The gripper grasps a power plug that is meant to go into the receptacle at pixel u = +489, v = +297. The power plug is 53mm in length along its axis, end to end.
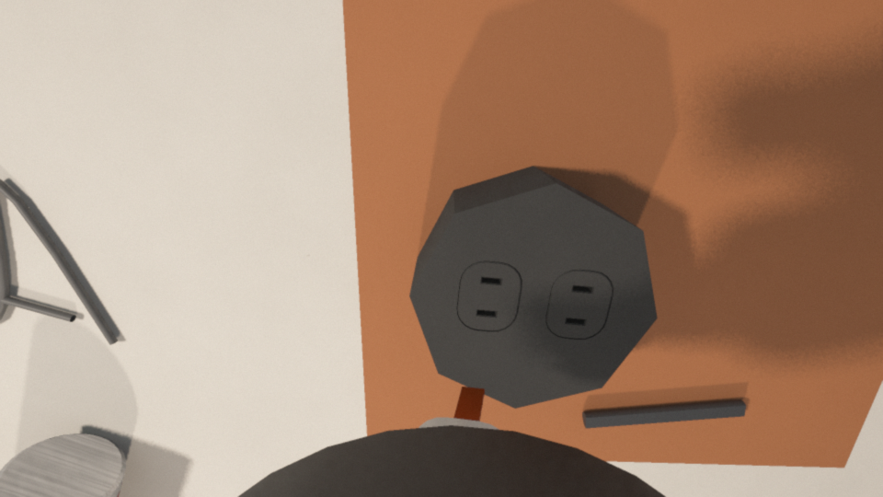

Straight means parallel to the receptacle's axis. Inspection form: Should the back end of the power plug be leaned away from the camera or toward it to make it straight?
The back end should be leaned 7° away from the camera.

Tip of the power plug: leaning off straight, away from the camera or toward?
Away

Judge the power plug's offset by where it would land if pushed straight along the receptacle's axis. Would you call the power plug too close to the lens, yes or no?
No

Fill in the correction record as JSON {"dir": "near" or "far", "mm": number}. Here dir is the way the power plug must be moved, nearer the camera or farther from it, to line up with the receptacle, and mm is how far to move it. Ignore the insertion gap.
{"dir": "near", "mm": 15.3}

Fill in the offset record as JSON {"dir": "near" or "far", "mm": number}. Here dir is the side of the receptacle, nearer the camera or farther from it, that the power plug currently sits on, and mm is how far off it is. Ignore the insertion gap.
{"dir": "far", "mm": 15.3}

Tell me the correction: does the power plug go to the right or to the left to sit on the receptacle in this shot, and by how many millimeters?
To the right, 9.6 millimeters

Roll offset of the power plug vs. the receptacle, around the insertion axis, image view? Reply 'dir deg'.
ccw 6

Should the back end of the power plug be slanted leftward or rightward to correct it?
It should be slanted rightward.

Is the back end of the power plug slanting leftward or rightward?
It slants leftward.
